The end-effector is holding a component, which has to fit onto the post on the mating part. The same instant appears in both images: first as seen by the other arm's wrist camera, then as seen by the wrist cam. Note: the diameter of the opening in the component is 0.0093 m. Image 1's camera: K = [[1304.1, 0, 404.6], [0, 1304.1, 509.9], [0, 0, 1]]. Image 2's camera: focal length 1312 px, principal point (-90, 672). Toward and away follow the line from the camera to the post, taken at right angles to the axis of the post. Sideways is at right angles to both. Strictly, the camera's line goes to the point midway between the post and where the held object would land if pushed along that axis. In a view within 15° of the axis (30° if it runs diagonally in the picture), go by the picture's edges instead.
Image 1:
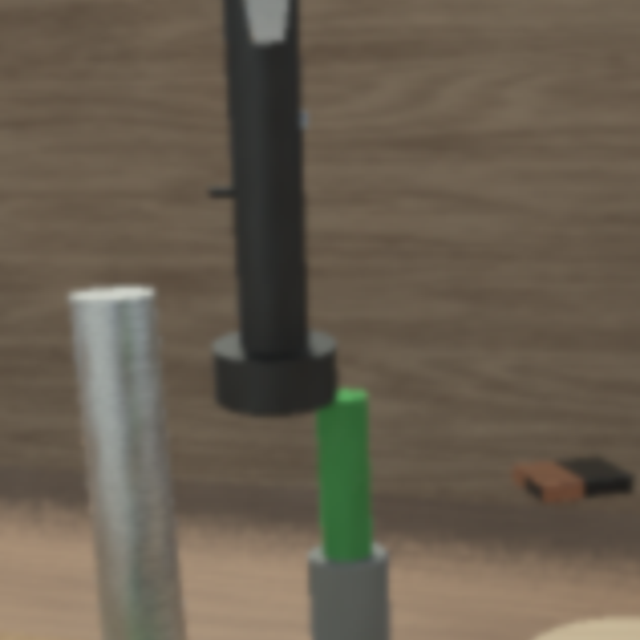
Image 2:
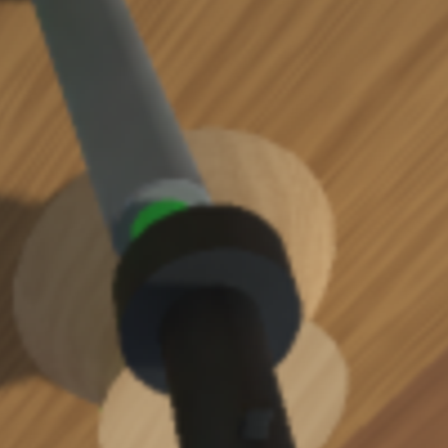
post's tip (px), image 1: (341, 395)
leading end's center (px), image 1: (276, 398)
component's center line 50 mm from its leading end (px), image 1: (263, 85)
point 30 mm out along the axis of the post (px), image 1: (333, 217)
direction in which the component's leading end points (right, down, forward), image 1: [0.00, 0.92, 0.39]
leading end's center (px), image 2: (199, 280)
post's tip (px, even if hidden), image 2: (211, 355)
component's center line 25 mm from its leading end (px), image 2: (229, 418)
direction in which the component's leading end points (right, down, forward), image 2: [0.01, -0.77, 0.64]
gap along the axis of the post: 1 mm
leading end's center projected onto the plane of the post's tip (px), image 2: (197, 275)
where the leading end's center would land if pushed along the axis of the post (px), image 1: (277, 404)

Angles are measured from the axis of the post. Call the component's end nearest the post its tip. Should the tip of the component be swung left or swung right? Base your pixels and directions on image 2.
It should be swung left.

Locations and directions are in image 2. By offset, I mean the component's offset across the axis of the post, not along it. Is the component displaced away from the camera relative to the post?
No

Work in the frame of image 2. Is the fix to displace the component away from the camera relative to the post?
Yes

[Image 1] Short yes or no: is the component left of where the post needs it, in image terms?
Yes
